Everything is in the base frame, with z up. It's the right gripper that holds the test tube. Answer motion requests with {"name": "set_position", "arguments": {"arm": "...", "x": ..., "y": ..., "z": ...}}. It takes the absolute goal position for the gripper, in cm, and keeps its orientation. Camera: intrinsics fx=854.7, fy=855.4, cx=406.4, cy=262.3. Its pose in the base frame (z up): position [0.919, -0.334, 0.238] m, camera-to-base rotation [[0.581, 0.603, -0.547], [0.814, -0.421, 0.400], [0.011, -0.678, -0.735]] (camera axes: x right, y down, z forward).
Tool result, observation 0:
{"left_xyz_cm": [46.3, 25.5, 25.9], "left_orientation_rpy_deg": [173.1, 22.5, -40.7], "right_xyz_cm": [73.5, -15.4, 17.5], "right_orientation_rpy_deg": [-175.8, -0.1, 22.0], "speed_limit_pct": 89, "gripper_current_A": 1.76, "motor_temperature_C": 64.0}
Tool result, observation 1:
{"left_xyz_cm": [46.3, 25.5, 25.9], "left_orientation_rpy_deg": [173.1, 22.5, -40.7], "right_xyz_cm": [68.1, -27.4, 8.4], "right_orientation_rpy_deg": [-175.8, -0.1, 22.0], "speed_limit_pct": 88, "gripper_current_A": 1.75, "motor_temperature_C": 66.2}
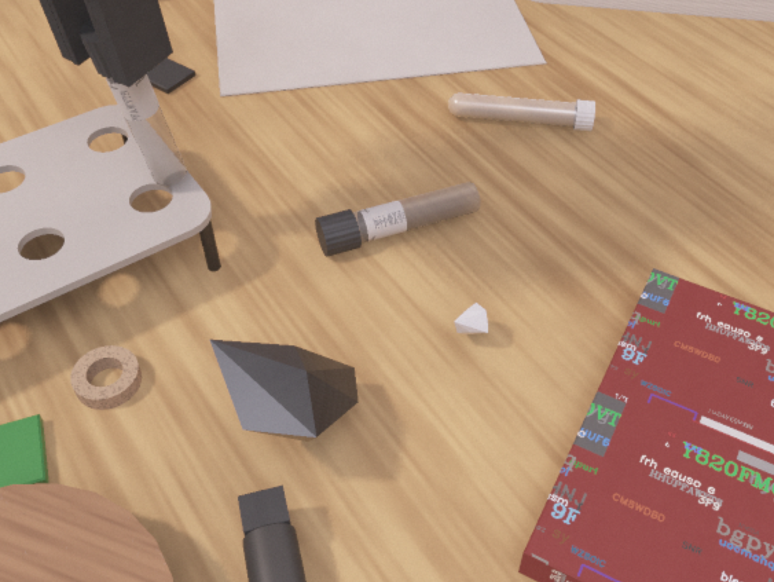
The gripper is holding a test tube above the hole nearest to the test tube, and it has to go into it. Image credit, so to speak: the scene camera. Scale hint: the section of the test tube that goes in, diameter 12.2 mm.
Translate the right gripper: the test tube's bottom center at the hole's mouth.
{"name": "set_position", "arguments": {"arm": "right", "x": 68.4, "y": -28.4, "z": 8.0}}

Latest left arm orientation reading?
[173.1, 22.5, -40.7]

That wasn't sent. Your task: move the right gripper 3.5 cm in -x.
{"name": "set_position", "arguments": {"arm": "right", "x": 64.6, "y": -27.4, "z": 8.4}}
